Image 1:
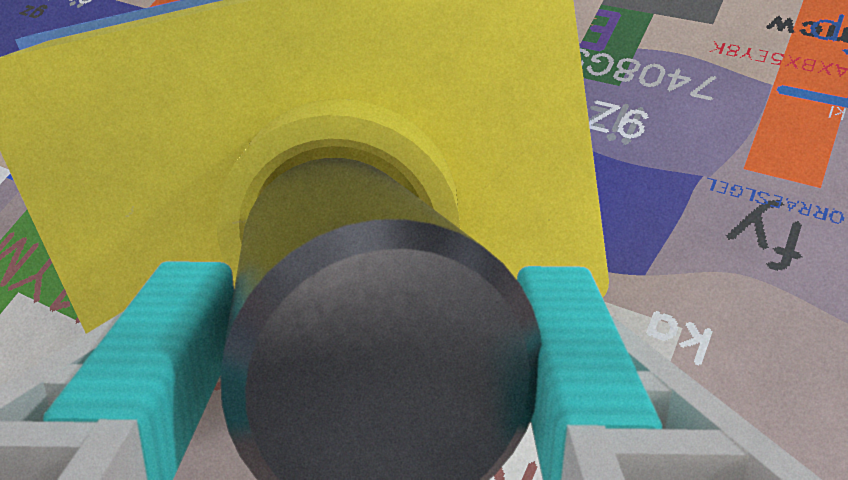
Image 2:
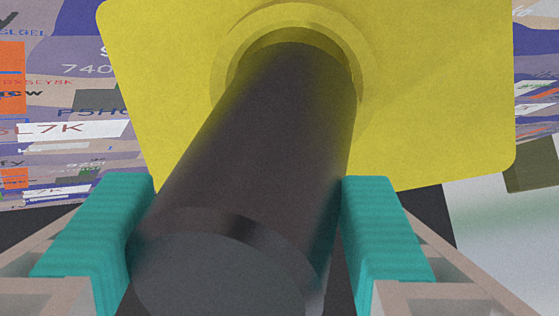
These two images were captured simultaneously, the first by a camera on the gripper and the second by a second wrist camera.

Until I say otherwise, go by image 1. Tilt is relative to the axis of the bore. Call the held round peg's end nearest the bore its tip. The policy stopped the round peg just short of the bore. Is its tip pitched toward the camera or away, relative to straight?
Its tip is pitched away from the camera.
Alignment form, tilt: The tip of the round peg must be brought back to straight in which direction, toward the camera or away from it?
The tip must be brought back 15° toward the camera.
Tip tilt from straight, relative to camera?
15° away from the camera.
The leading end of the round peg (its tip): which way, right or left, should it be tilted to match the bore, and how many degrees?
Right, 8°
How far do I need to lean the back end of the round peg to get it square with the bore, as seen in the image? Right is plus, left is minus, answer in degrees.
-8°
